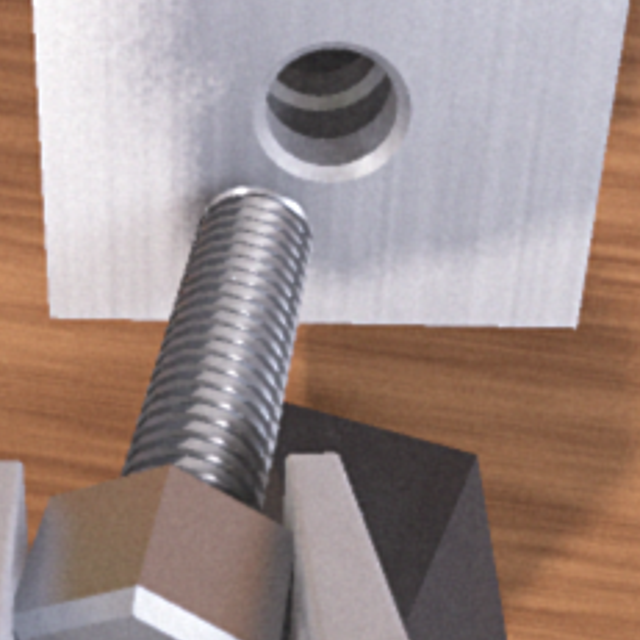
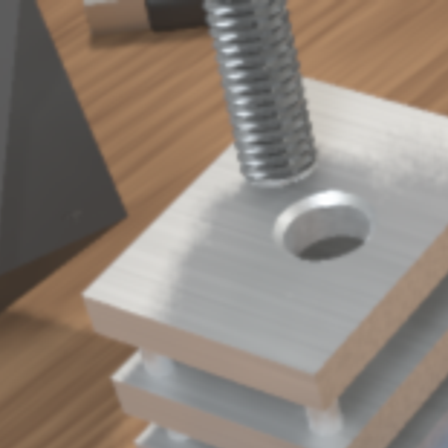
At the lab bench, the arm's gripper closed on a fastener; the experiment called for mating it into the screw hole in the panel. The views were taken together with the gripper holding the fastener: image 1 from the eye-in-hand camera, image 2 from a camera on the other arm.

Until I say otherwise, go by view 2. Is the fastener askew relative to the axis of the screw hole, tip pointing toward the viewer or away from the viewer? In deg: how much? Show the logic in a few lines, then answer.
If it were straight, the fastener would be seen about 54° from end-on
It's seen about 65° from end-on
Its tail end leans 65 - 54 = 11° away from the viewer, so its tip points toward the viewer
Final answer: toward, 11°
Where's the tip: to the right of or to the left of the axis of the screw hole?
left
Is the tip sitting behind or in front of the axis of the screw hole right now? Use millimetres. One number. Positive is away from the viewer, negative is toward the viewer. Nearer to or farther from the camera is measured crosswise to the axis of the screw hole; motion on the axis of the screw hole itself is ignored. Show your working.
View 2: tip at [280, 169], screw hole at [325, 226]
View 1: tip at [256, 231], screw hole at [331, 113]
Let g be the gap along the axis, d the offset away from view 2's camera, and s the offset to the right in view 2
s ≈ -4.4 mm
In view 2 it looks 9.4 mm out along the axis: 0.79 g + 0.61 d = 9.4
In view 1 it looks -9.3 mm across the axis (right is positive): -0.84 d - 0.55 s = -9.3
Solving: g = 1.1 mm, d = 14.0 mm
Final answer: 14.0
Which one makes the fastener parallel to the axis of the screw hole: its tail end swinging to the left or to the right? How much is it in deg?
left, 2°
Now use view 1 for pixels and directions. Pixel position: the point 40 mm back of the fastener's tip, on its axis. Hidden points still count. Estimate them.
[178, 542]
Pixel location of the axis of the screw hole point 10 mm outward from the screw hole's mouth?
[339, 162]
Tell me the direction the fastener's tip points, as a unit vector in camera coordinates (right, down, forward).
[0.20, -0.54, 0.82]
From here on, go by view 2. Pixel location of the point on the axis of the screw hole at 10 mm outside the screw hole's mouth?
[311, 170]
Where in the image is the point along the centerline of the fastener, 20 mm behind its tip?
[253, 40]
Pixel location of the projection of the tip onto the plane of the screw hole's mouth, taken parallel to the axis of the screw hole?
[282, 176]
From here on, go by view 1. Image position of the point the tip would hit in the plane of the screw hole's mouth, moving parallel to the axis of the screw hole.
[256, 224]
